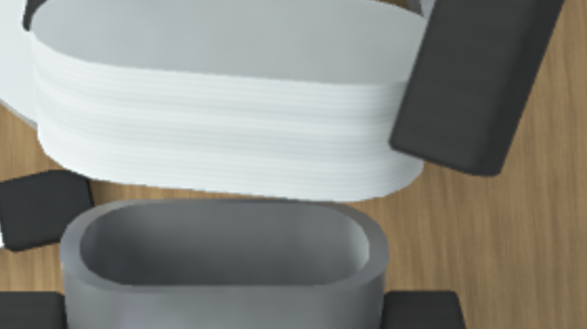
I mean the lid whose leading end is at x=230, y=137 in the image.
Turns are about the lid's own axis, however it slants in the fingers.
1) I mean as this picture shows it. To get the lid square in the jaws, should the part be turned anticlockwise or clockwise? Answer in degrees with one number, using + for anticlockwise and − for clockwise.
-32
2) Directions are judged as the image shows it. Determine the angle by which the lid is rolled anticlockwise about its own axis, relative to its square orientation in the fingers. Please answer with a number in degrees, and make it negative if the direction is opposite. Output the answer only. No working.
32
